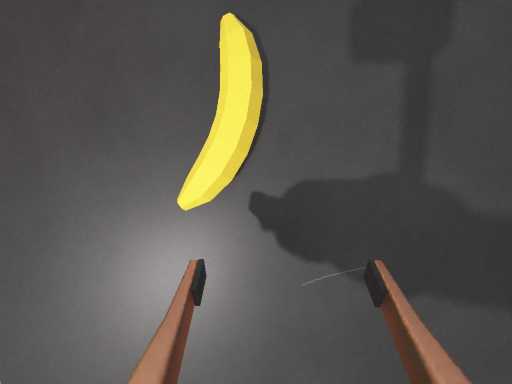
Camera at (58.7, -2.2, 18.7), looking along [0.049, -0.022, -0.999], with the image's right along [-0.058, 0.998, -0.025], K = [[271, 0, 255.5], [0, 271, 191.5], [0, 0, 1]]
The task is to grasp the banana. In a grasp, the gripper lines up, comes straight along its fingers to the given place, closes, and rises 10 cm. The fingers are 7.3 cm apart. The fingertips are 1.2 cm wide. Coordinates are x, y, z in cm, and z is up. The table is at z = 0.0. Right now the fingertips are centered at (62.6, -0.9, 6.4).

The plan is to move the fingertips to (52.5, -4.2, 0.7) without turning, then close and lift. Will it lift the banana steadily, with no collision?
Yes.
